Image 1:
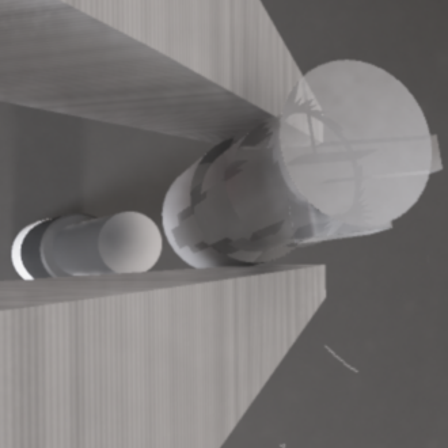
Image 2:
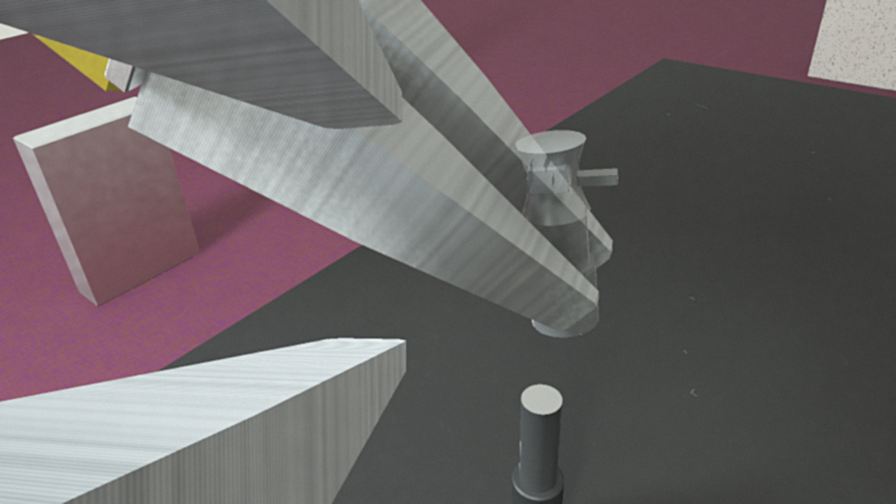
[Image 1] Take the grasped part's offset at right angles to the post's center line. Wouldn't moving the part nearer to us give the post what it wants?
Yes
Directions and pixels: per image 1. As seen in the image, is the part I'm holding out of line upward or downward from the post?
upward
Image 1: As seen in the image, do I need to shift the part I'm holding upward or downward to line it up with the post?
downward
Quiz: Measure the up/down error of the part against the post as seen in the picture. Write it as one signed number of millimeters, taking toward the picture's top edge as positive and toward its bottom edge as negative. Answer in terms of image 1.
+2.5 mm
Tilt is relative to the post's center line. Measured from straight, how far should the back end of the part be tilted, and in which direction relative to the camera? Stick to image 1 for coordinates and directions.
7.6°, away from the camera
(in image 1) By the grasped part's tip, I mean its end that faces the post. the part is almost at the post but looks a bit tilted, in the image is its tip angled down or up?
its tip is angled down.
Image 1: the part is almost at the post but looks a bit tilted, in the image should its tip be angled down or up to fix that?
its tip should be angled up.
